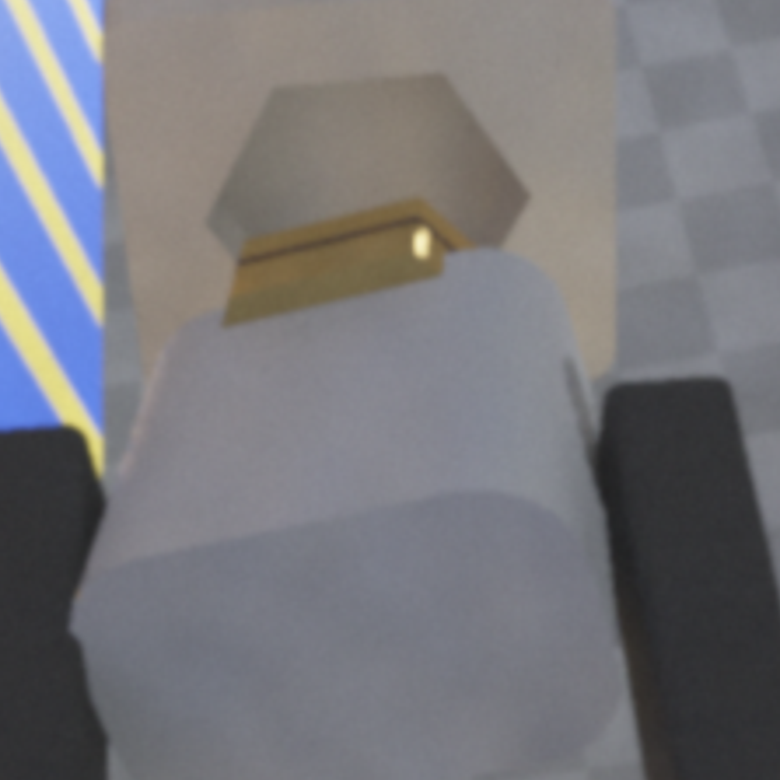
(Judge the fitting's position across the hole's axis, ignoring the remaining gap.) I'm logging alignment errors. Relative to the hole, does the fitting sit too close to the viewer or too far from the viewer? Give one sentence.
It sits too far from the viewer.

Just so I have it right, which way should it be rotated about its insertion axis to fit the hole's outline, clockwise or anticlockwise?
Clockwise

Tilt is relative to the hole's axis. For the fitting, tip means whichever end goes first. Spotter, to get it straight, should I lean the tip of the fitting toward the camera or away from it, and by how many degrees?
Toward the camera, 4.6°

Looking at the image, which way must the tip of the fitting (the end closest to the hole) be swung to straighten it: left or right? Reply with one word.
left
